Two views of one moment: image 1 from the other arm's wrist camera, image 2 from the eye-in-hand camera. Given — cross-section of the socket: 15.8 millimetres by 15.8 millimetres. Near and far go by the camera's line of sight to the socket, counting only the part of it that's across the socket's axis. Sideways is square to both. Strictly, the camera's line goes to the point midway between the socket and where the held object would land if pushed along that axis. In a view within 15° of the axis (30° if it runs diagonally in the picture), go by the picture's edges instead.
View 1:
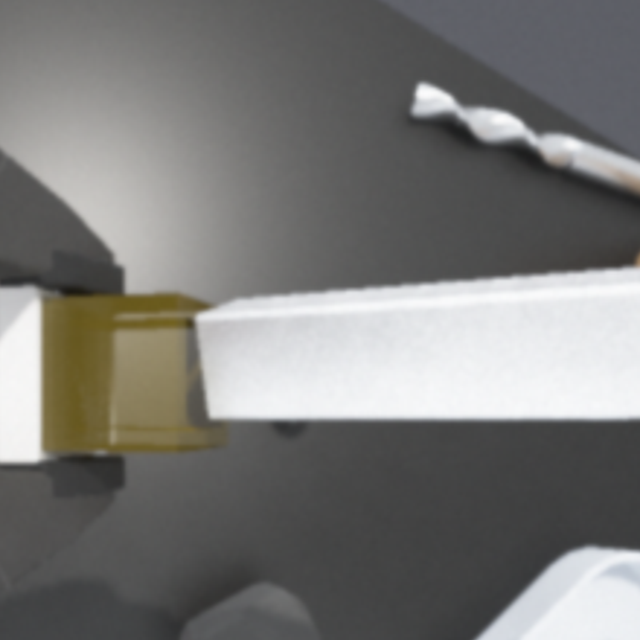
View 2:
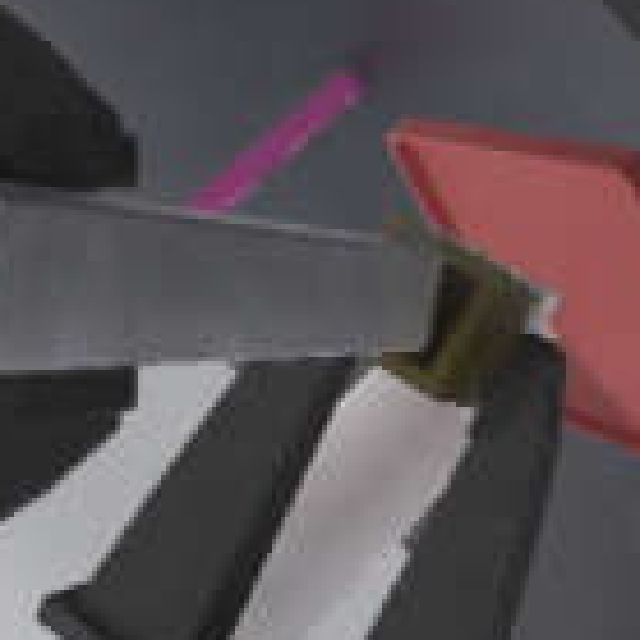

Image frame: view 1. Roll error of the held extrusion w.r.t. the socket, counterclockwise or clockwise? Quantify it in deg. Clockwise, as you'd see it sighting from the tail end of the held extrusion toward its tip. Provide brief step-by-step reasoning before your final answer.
Across its tip, its midline runs from [219, 306] to [233, 407]
Matched to the socket, that would run from [226, 306] to [227, 409]
So it's rolled about 16° counterclockwise
So: 16° counterclockwise

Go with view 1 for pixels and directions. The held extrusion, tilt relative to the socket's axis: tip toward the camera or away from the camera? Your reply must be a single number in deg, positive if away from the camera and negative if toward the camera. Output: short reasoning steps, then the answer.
If it were straight, the held extrusion would be seen about 71° from end-on
It's seen about 63° from end-on
Its tail end leans 71 - 63 = 8° toward the camera, so its tip points away from the camera
So: +8

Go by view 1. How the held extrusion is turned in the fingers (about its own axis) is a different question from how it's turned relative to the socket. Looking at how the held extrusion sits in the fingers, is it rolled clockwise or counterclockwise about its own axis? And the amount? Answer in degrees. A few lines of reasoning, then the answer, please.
Across its tip, its midline runs from [219, 306] to [233, 407]
Square in the fingers, that would run from [214, 309] to [237, 403]
So it's rolled about 12° clockwise
So: 12° clockwise
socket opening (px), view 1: [205, 375]
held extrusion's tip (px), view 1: [226, 357]
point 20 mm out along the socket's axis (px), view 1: [340, 373]
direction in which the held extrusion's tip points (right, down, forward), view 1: [-0.89, 0.01, 0.45]
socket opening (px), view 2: [410, 302]
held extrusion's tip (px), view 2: [389, 292]
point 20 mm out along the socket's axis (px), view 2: [362, 282]
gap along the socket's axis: 3.3 mm
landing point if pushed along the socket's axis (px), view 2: [396, 295]
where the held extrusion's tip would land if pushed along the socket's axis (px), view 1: [205, 358]
